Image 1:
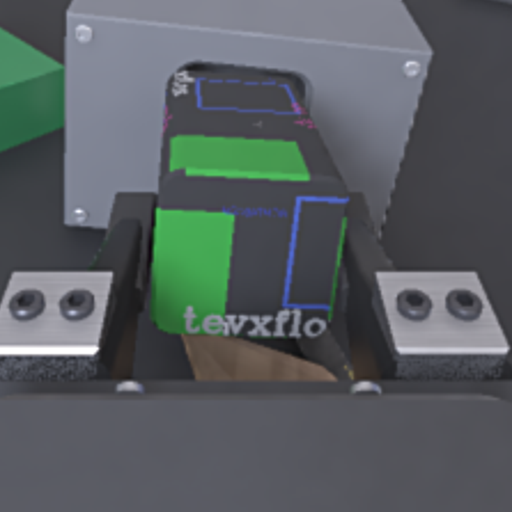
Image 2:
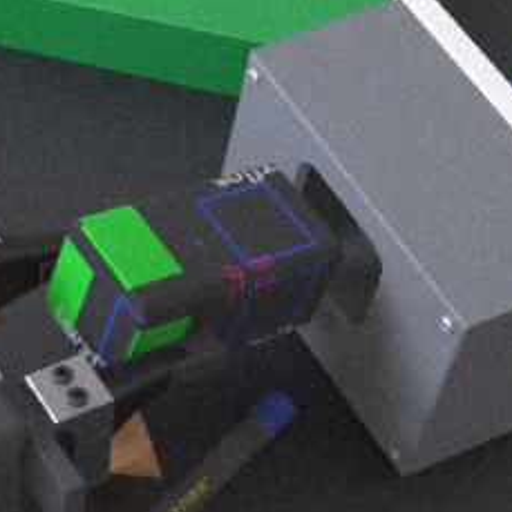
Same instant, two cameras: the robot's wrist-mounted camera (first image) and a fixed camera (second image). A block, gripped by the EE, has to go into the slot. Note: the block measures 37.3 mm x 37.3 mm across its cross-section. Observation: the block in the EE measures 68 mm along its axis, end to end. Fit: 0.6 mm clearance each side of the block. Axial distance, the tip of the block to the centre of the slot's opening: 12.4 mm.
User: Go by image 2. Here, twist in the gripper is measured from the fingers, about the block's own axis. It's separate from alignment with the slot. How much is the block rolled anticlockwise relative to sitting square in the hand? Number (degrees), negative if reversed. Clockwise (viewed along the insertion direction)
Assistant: -5

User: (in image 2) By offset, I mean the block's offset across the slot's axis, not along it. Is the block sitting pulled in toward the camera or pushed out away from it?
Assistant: Pulled in toward the camera, 2 mm.

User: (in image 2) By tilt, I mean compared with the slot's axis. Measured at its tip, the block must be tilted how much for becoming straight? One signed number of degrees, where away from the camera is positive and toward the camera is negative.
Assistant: -11°

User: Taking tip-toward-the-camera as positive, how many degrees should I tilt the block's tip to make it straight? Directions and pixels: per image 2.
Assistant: 11 degrees

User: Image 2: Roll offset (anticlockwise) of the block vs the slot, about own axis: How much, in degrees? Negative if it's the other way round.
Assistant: 1

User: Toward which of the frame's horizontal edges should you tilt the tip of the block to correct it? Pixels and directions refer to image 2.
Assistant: Toward the top edge

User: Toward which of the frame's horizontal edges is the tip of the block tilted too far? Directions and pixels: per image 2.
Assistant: Toward the bottom edge
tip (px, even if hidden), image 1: x=227, y=134
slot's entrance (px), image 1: x=237, y=126
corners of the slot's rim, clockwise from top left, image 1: x=181, y=65, x=309, y=78, x=289, y=182, x=170, y=171
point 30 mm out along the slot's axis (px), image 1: x=239, y=183
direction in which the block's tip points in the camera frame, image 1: [-0.06, -0.30, 0.95]
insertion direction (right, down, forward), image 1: [0.00, -0.47, 0.88]
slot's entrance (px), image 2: x=329, y=249
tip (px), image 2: x=288, y=245
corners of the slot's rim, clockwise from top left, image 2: x=305, y=160, x=381, y=259, x=353, y=337, x=282, y=240
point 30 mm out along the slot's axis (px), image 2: x=239, y=285
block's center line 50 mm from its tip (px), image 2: x=145, y=289
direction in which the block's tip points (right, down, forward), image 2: [0.88, -0.24, 0.41]
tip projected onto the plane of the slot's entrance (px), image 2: x=325, y=230
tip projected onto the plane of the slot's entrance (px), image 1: x=227, y=112

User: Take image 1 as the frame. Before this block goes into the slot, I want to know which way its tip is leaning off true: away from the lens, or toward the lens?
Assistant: Away from the lens

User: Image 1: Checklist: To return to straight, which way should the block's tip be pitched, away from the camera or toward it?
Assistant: The tip should be pitched 11° toward the camera.

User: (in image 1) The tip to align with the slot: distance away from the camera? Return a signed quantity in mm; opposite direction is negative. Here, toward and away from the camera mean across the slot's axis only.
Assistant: 5

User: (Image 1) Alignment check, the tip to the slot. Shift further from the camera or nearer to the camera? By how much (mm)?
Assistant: further, 5 mm
